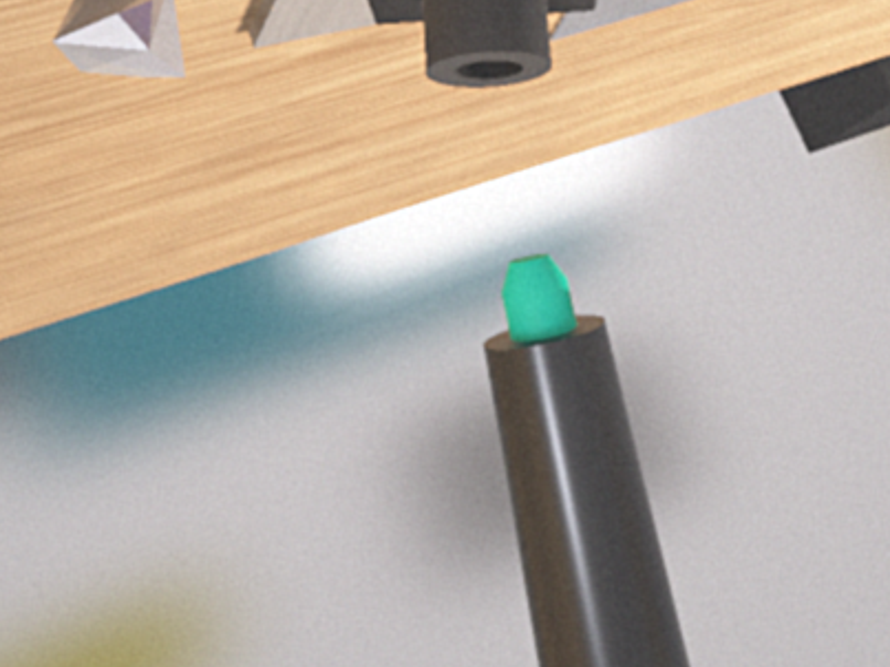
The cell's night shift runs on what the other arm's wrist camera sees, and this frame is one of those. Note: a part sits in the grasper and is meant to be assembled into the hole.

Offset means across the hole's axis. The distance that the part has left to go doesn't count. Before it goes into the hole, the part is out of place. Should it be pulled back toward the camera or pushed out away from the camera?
Pushed out
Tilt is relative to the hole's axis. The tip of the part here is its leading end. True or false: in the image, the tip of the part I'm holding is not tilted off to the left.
False
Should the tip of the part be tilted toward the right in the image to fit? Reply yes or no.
yes
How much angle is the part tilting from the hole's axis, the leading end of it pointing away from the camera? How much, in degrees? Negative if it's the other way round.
-14
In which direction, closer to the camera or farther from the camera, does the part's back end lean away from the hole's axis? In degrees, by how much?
Farther, 14°
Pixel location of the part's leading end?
[528, 258]
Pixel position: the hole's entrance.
[488, 70]
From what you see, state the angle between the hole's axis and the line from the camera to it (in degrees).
74°
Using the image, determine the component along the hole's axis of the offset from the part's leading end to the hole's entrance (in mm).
15.9 mm
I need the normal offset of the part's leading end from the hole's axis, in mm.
4.1 mm
